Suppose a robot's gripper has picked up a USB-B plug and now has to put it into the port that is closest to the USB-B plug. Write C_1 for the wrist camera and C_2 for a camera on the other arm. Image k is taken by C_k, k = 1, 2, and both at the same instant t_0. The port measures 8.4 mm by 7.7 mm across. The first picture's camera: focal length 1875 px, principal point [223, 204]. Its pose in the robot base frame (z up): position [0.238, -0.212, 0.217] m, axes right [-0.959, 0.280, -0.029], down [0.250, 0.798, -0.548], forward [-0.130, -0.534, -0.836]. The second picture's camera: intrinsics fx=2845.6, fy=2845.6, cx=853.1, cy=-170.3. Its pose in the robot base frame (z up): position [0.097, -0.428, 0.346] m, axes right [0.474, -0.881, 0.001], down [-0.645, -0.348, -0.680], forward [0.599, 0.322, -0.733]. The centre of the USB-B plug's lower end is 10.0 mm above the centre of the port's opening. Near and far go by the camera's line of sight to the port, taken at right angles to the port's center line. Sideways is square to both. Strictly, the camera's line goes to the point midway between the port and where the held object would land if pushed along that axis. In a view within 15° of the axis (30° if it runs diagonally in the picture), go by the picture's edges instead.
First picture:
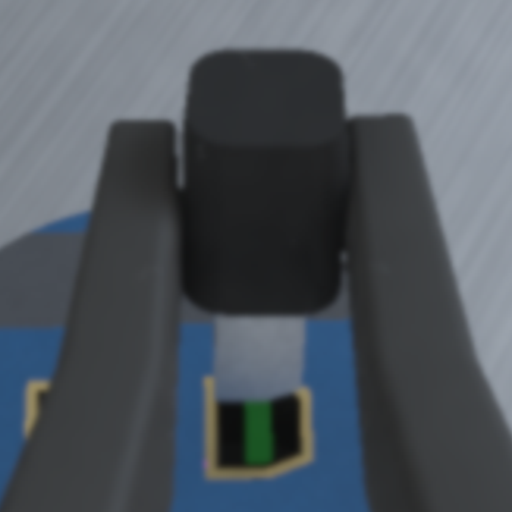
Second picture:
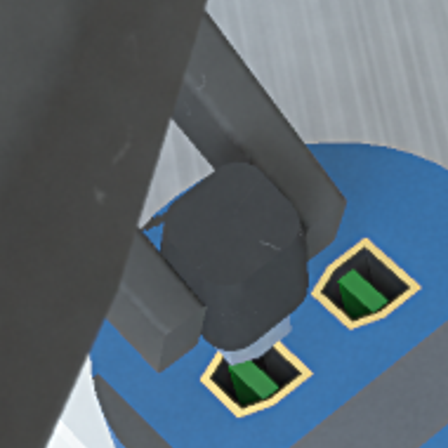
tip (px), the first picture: [256, 366]
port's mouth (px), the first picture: [258, 426]
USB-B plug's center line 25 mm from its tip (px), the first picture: [265, 142]
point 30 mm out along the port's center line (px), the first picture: [253, 247]
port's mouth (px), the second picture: [252, 372]
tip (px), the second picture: [241, 327]
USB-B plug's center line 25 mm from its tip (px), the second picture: [233, 240]
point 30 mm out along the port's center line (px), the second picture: [208, 219]
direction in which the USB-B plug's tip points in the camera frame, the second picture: [-0.15, 0.51, 0.85]
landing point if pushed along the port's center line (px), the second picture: [255, 376]
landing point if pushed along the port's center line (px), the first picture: [258, 419]
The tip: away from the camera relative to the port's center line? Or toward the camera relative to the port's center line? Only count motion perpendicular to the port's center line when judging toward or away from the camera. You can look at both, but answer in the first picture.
away
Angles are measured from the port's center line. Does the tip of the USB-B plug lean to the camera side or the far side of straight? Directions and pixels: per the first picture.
It leans to the camera side, by 14°.
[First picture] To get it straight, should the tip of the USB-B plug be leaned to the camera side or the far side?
Lean it 14° to the far side.
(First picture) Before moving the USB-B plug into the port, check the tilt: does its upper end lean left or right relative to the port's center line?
right
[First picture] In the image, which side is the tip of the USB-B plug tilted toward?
Left
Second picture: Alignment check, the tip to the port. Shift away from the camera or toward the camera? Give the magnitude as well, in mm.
away, 0.6 mm
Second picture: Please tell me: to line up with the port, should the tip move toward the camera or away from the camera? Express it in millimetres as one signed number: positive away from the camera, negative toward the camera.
0.6
